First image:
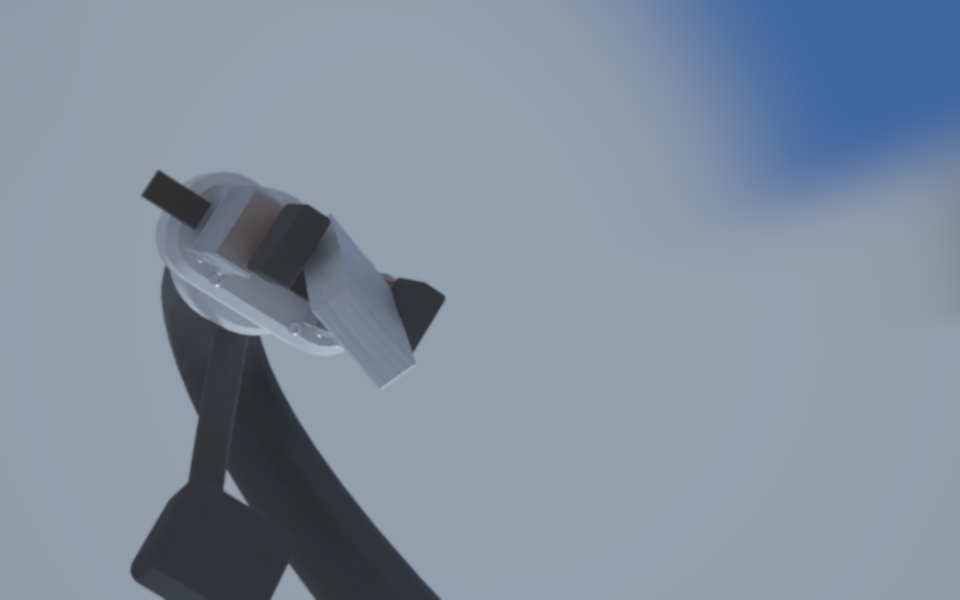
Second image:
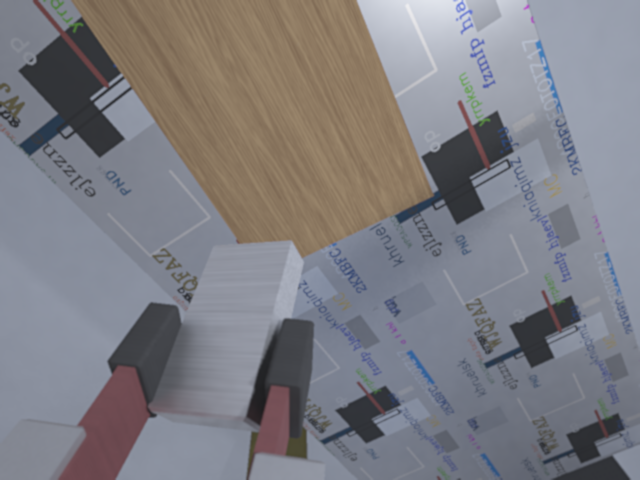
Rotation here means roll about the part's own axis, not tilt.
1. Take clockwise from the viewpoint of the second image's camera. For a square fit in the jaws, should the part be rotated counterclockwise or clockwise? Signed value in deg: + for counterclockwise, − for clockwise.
-18
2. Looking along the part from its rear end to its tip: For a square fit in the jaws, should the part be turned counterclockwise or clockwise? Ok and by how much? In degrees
18° clockwise
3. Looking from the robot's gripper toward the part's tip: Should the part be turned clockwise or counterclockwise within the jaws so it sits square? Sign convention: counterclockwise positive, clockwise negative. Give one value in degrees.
-18
